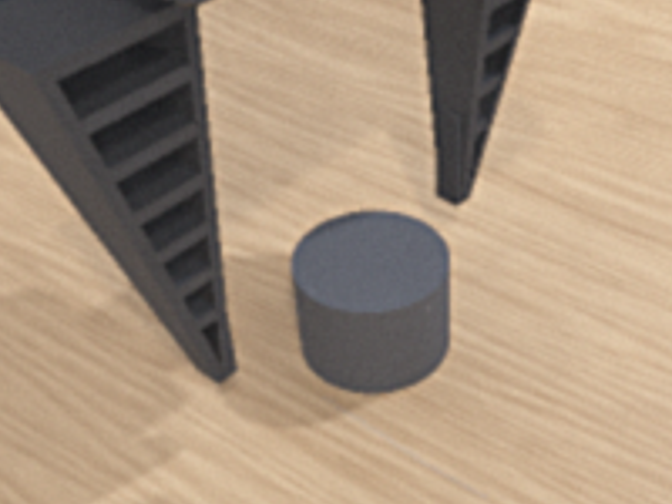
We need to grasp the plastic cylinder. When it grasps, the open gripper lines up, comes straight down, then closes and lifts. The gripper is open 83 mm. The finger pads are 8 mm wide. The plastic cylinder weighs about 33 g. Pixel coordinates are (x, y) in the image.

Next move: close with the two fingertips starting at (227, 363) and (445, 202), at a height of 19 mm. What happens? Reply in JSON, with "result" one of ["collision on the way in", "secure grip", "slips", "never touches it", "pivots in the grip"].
{"result": "secure grip"}
